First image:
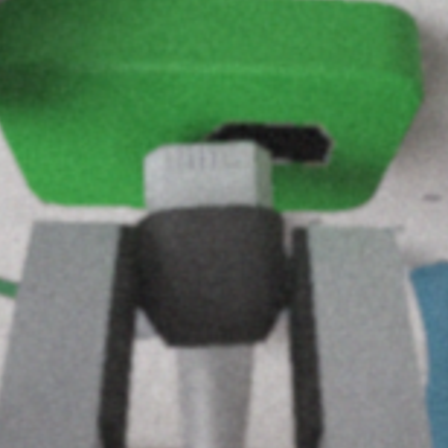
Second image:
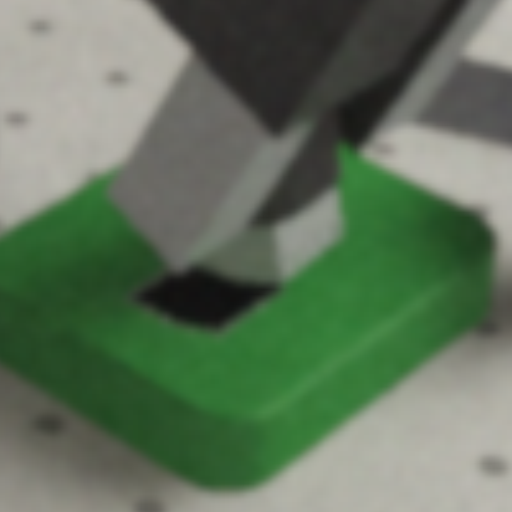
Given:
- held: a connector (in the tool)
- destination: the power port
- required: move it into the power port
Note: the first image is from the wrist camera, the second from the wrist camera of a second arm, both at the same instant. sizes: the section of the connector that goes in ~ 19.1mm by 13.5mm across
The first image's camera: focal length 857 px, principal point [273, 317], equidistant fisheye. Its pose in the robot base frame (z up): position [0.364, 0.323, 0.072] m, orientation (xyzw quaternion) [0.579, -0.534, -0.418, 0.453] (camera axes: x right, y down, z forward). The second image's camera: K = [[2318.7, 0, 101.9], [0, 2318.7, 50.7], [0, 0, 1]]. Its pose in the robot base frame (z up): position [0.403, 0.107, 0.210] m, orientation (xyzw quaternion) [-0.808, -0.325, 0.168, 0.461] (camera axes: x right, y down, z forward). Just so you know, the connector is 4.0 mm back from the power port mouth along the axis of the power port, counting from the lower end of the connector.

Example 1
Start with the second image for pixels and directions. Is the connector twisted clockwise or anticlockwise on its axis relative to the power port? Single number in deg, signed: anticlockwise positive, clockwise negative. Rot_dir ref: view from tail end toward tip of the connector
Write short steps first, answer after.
Across its tip, its midline runs from [238, 231] to [312, 259]
Matched to the power port, that would run from [238, 231] to [311, 259]
So it's rolled about 0°
So: 0
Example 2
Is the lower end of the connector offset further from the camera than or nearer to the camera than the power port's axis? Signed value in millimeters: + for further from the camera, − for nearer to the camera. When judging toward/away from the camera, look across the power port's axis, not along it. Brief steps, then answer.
The second image: tip at [274, 245], power port at [212, 289]
The first image: tip at [207, 156], power port at [269, 142]
Let g be the gap along the axis, d the offset away from the second image's camera, and s the offset to the right in the second image
s ≈ 8.3 mm
In the second image it looks 6.8 mm out along the axis: 0.8 g + 0.6 d - 0.01 s = 6.8
In the first image it looks -9.6 mm across the axis (right is positive): -0.84 d - 0.55 s = -9.6
Solving: g = 4.1 mm, d = 6.0 mm
So: +6.0
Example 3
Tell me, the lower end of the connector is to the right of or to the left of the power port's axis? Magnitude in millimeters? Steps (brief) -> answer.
Tip at [274, 245], power port at [212, 289]
Gap along the axis ≈ 4.0 mm
Pushed straight in, it lands at [272, 268]
Its miss has a component of 58.4 px to the right
Scale that way ≈ 7.07 px/mm
Offset = 58.4 / 7.07 = 8.3 mm
So: Right, 8.3 mm
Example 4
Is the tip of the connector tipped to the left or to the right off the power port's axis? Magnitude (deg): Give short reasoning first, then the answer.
Tip at [274, 245]
10 mm back along its center line: [268, 185]
If it were straight, that would be at [279, 187]
The difference has a component of 11.4 px to the left
At about 7.18 px/mm, that's 11.4 / 7.18 = 1.6 mm
Its tail end leans asin(1.6 / 10) = 9° that way, so its tip points to the right
So: Right, 9°
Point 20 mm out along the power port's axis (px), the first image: [269, 261]
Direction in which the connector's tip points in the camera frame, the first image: [-0.06, -0.99, 0.09]
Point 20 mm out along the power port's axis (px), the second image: [220, 171]
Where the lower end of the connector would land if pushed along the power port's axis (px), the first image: [207, 133]
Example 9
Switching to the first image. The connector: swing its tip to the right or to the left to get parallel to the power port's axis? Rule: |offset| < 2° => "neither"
Right
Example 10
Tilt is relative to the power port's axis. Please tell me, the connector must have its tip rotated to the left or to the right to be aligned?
To the right.
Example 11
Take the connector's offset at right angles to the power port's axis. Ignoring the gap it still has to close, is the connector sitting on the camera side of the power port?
Yes
